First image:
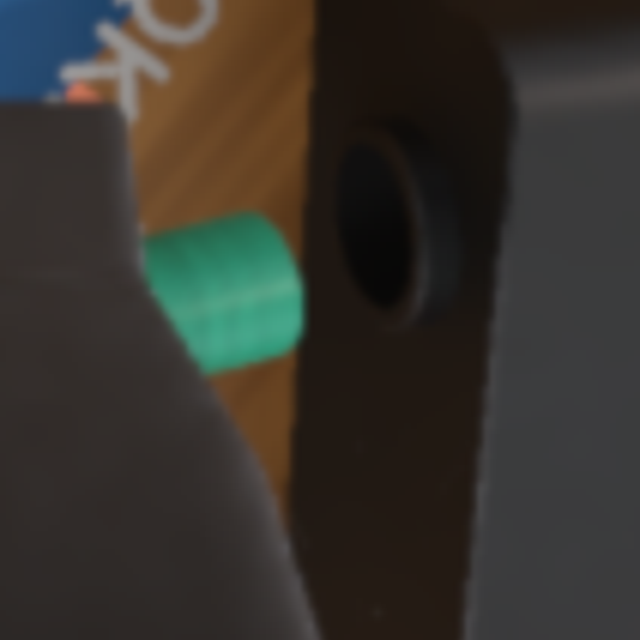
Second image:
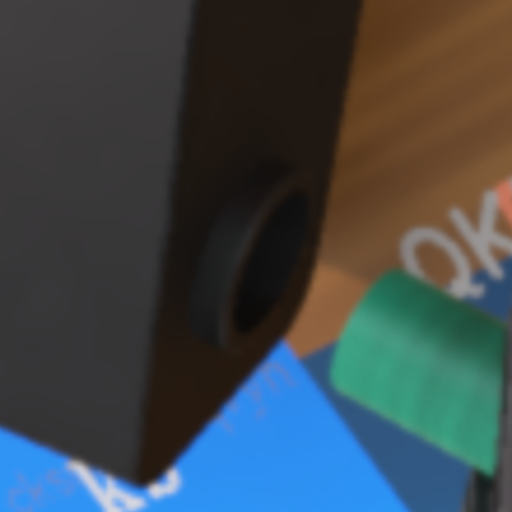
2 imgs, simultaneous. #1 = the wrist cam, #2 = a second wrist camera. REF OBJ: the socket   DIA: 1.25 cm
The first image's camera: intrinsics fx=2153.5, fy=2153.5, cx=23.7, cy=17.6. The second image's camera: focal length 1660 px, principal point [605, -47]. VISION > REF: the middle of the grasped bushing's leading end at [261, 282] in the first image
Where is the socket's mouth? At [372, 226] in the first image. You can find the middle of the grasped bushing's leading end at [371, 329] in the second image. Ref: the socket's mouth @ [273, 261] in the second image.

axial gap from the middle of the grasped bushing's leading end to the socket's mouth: 10.7 mm
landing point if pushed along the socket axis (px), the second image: [249, 280]
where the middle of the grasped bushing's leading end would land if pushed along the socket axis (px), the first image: [396, 260]
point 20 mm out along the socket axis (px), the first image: [118, 267]
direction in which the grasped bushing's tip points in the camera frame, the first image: [0.89, -0.17, 0.42]
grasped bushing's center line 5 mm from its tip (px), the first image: [200, 298]
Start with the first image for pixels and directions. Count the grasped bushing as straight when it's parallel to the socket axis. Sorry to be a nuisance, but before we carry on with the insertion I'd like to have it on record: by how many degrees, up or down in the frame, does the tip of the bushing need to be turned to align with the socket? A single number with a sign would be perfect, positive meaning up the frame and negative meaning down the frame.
-4°
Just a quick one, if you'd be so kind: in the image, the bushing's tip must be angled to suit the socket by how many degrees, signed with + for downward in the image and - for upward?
+4°
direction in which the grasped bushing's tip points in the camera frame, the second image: [-0.87, -0.37, 0.33]
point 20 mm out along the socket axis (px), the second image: [497, 351]
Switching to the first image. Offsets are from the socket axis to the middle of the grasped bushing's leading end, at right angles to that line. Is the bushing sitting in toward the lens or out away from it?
in
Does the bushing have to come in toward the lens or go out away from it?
out
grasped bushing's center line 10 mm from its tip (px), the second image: [479, 387]
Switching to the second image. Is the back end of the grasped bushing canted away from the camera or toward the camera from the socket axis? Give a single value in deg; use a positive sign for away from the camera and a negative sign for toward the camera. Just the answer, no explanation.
-7
